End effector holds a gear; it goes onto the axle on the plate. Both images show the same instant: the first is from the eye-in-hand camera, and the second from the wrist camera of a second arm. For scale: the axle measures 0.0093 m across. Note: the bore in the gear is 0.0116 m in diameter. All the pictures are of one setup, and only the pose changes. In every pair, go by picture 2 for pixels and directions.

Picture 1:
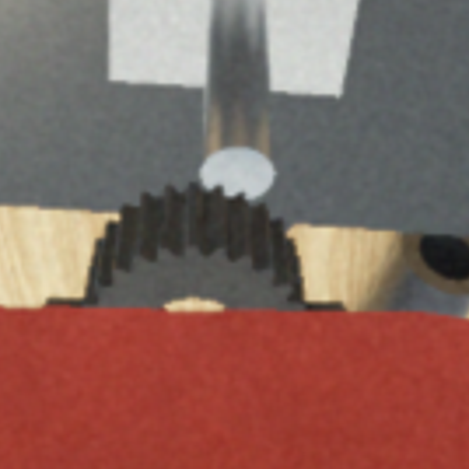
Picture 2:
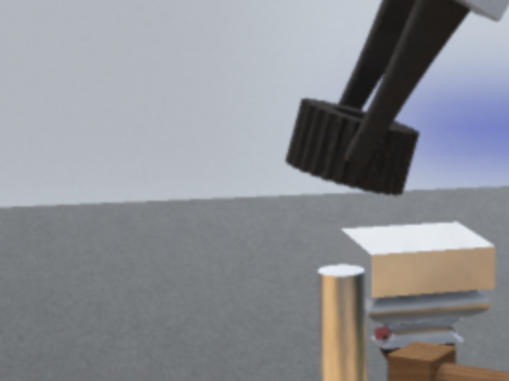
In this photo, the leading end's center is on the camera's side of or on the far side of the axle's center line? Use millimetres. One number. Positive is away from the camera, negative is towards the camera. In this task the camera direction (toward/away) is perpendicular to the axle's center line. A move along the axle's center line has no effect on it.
5.0
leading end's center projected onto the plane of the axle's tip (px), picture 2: [346, 264]
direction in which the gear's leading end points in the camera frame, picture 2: [-0.29, 0.94, 0.18]

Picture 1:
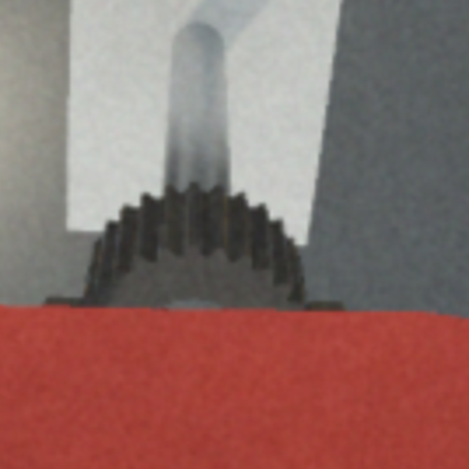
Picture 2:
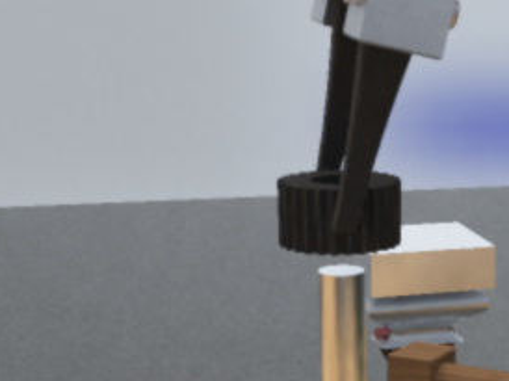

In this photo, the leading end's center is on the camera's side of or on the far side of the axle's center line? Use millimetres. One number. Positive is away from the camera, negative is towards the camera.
0.0
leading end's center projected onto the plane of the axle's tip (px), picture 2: [341, 270]
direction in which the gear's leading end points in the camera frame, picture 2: [-0.02, 0.97, 0.25]
